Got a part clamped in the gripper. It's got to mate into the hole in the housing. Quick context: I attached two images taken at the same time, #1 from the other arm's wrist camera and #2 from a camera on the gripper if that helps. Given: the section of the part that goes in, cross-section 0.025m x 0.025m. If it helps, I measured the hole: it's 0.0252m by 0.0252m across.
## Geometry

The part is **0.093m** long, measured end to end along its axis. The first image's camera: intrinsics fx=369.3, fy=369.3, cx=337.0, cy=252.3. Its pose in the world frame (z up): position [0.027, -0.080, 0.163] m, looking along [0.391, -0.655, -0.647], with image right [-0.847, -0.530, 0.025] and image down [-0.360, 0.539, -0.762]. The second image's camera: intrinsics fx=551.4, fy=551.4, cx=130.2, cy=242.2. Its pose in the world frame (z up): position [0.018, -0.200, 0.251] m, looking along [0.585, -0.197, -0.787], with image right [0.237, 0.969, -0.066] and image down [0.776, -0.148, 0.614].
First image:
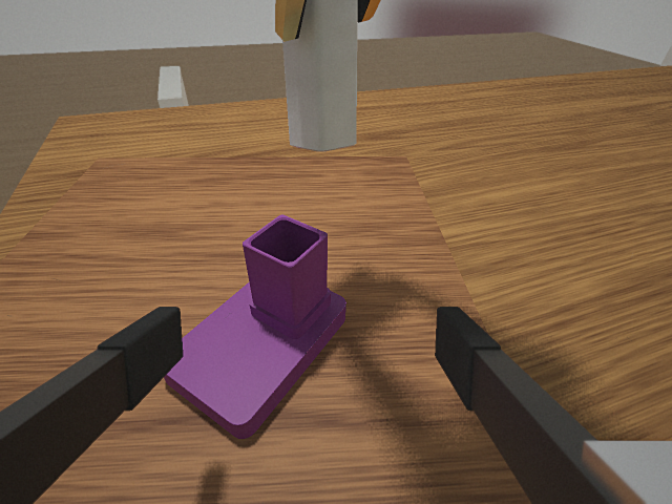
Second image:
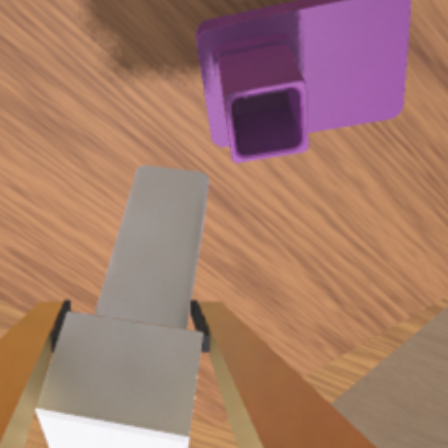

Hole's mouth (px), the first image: (285, 238)
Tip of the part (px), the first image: (323, 145)
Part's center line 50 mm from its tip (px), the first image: (319, 24)
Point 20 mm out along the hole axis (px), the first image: (282, 201)
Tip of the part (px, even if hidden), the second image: (171, 193)
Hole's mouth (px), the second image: (267, 124)
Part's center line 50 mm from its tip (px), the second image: (145, 310)
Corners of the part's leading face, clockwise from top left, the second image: (138, 164), (207, 172), (202, 220), (139, 212)
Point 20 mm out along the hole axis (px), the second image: (274, 149)
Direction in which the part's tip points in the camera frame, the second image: [0.20, -0.74, 0.64]
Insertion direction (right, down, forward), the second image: [0.07, -0.61, 0.79]
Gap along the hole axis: 31.0 mm
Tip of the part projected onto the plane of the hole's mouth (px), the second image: (172, 151)
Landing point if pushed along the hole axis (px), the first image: (323, 200)
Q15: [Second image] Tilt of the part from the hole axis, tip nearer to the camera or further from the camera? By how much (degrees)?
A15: Nearer, 9.4°
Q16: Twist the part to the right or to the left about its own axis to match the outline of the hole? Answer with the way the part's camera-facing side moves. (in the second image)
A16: Left
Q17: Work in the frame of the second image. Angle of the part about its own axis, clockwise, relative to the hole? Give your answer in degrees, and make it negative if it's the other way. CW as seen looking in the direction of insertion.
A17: +12.8
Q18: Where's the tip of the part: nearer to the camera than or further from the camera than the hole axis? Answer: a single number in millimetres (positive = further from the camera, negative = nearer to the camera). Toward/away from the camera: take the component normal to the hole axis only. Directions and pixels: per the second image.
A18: +5.0
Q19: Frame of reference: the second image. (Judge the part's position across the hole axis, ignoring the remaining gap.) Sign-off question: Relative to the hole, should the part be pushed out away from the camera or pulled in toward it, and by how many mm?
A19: In toward the camera, 5.0 mm
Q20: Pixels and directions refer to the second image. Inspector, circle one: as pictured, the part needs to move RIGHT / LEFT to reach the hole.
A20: Right
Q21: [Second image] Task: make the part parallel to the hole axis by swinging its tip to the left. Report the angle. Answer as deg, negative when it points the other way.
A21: +10.0
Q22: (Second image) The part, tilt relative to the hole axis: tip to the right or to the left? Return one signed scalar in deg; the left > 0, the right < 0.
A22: -10.0
